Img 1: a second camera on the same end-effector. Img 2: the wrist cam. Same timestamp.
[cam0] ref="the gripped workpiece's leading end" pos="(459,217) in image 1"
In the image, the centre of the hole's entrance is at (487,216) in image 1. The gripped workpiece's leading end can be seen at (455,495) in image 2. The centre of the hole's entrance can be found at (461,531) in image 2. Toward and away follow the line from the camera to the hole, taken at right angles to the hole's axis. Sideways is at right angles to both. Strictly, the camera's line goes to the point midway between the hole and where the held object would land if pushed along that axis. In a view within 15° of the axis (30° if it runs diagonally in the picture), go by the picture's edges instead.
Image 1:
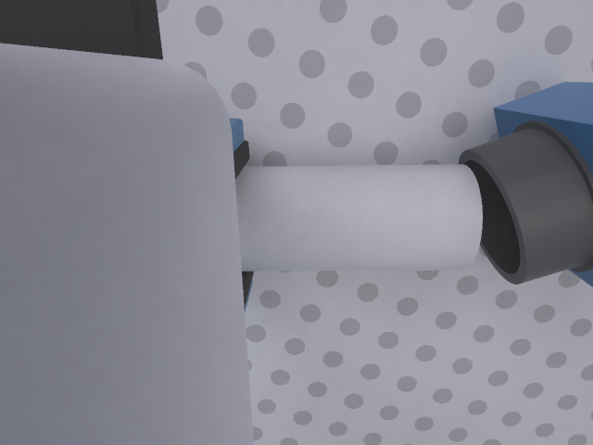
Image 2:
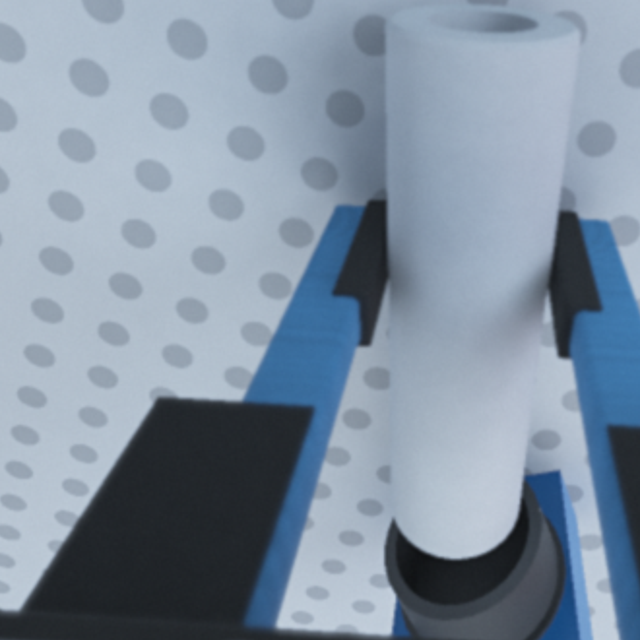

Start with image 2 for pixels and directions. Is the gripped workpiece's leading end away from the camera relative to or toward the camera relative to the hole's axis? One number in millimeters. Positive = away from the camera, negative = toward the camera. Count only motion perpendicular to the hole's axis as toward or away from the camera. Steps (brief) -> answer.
Image 2: leading end at (455,495), hole at (461,531)
Image 1: leading end at (459,217), hole at (487,216)
Let g be the gap along the axis, d the offset away from image 2's camera, and s the offset to the right in image 2
s ≈ 2.6 mm
In image 2 it looks 8.4 mm out along the axis: 0.62 g + 0.79 d - 0.01 s = 8.4
In image 1 it looks 8.2 mm out along the axis: 0.96 g + 0.29 d - 0.01 s = 8.2
Solving: g = 7.0 mm, d = 5.2 mm
Final answer: +5.2

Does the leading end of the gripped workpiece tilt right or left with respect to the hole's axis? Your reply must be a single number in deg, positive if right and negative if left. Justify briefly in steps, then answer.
Leading end at (455,495)
50 mm back along its center line: (463,357)
If it were straight, that would be at (393,363)
The difference has a component of 64.7 px right
At about 4.18 px/mm, that's 64.7 / 4.18 = 15.5 mm
Its rear end leans asin(15.5 / 50) = 18° that way, so its leading end points left
Final answer: -18

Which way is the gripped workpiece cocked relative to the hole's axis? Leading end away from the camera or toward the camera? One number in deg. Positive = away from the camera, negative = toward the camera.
+8
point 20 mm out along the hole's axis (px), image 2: (438,483)
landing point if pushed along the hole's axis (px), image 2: (462,511)
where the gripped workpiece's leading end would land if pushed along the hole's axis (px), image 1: (480,210)
